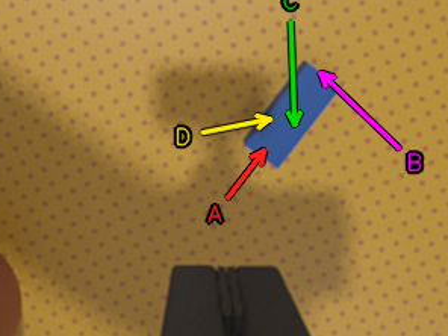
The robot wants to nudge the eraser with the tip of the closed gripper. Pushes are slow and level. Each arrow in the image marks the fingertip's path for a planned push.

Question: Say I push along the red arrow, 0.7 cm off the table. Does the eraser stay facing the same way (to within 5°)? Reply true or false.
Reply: true

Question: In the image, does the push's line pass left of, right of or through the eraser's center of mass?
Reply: Through it

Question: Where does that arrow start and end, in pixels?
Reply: From (228, 197) to (263, 150)
